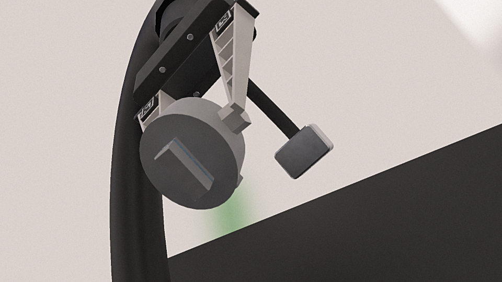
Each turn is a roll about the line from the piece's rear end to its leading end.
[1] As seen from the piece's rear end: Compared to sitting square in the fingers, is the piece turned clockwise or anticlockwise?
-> anticlockwise

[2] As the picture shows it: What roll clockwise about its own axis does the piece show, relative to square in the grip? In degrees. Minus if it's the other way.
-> +6
